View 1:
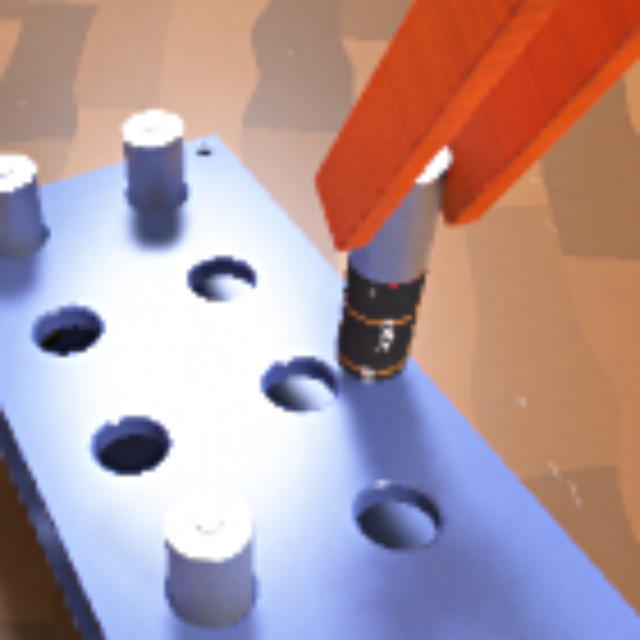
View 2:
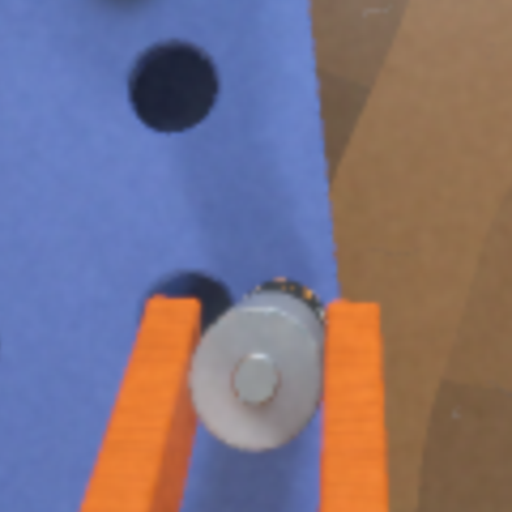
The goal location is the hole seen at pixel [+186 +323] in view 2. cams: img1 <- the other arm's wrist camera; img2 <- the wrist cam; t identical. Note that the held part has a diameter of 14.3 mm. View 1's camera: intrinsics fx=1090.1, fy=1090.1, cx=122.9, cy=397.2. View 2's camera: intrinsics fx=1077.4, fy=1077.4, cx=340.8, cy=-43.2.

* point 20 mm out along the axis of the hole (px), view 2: (165,325)
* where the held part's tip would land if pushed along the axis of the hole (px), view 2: (282,328)
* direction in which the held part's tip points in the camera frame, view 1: [0.06, 0.64, 0.77]
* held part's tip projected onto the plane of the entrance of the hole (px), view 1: (369,368)
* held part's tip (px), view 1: (371,355)
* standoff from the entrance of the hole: 3.4 mm
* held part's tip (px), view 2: (281,328)
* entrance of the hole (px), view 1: (299,383)
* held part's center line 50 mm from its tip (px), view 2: (256,378)

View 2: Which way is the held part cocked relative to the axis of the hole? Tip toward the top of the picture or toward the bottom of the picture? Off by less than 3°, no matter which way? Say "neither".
up

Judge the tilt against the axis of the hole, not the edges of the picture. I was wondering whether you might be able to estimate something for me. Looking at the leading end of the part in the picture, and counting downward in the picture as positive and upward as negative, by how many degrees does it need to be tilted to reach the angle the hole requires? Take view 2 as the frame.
+5°
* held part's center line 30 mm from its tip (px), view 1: (390,244)

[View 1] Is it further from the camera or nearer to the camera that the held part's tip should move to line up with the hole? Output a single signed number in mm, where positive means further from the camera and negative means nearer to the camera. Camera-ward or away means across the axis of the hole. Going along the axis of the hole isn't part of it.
-5.8

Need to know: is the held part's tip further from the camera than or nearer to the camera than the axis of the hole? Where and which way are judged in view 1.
further

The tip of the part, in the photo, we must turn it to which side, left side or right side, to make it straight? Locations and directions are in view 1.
right

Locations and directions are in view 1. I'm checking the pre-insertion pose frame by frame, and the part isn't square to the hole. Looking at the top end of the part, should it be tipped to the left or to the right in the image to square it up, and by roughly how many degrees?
To the left, about 2°
